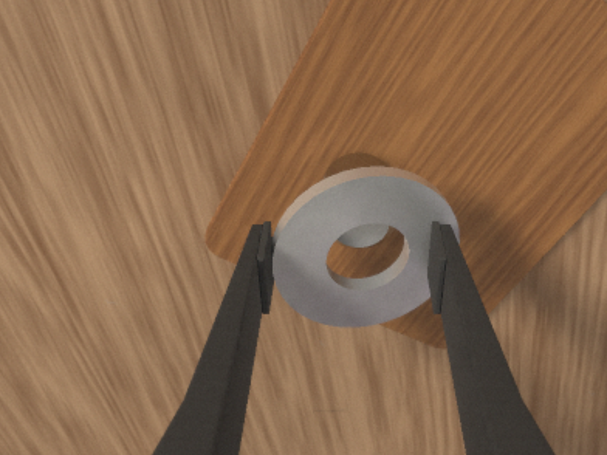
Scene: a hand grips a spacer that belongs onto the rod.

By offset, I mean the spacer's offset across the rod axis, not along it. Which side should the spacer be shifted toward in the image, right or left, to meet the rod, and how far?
Left, 1.0 mm

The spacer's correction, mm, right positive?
-1.0 mm

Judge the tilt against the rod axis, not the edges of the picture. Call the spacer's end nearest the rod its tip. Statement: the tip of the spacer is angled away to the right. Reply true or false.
false

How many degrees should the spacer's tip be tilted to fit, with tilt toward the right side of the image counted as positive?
11.3°

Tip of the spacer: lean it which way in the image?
Right

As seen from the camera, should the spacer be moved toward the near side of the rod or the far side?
near
